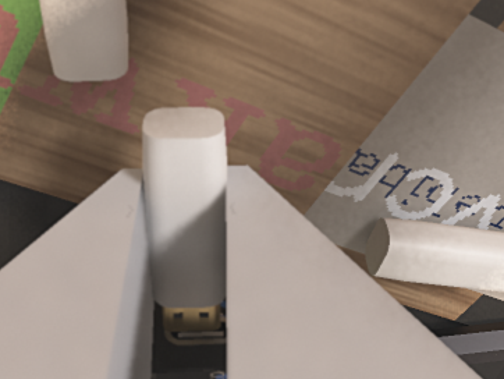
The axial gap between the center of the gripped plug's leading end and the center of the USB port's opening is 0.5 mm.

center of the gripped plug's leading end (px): (192, 326)
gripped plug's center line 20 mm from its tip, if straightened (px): (197, 230)

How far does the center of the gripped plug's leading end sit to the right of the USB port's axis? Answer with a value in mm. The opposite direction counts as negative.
-1.4

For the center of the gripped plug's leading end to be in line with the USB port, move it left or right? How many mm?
right, 1.4 mm

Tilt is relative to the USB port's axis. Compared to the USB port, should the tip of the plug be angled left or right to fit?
Left.

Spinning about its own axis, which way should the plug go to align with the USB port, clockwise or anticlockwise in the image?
It should go anticlockwise.

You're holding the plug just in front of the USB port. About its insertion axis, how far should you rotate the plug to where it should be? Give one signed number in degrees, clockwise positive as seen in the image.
-3.9°

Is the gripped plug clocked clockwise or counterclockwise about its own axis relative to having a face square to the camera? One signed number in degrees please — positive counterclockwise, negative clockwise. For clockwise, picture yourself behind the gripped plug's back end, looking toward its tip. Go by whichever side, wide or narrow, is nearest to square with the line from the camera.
-3.3
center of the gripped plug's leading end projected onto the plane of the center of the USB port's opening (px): (192, 328)
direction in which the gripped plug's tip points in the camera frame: [-0.02, 0.85, 0.52]

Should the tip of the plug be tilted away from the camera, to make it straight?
Yes

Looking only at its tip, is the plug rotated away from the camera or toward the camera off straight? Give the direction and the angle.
Toward the camera, 9.8°
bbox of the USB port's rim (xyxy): [170, 321, 231, 340]
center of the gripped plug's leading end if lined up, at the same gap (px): (201, 328)
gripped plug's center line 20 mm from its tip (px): (187, 213)
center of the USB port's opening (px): (201, 330)
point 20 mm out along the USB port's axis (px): (207, 235)
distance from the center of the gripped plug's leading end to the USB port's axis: 1.4 mm
